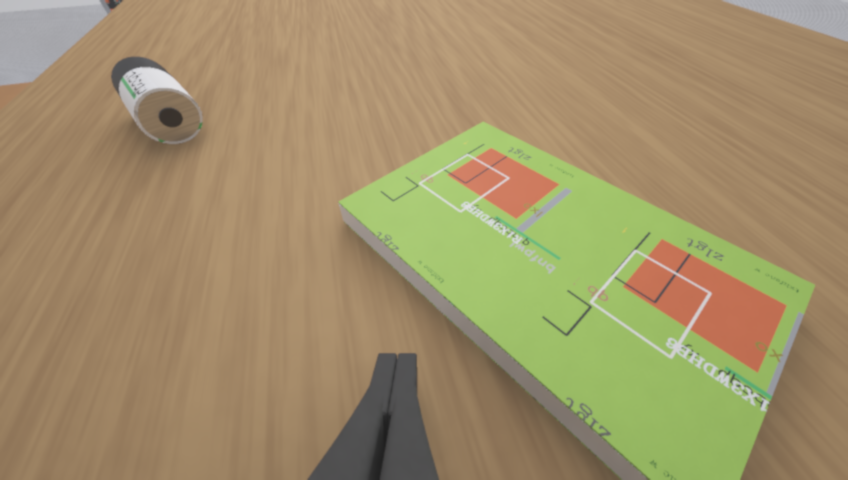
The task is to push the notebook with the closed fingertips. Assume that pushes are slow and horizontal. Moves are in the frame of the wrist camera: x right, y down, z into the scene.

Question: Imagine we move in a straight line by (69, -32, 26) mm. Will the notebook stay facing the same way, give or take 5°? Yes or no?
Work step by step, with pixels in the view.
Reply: The push goes from (398, 375) to (576, 268).
In the view, it goes mostly right.
The center of mass is at (544, 248).
The push's line passes below the center of mass.
Pushing right, below the center of mass, turns it counterclockwise.
Answer: No

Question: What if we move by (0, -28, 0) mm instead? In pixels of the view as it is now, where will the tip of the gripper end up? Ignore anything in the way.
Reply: (398, 285)

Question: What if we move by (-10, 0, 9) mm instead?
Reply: (372, 365)

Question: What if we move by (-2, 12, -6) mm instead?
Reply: (389, 423)
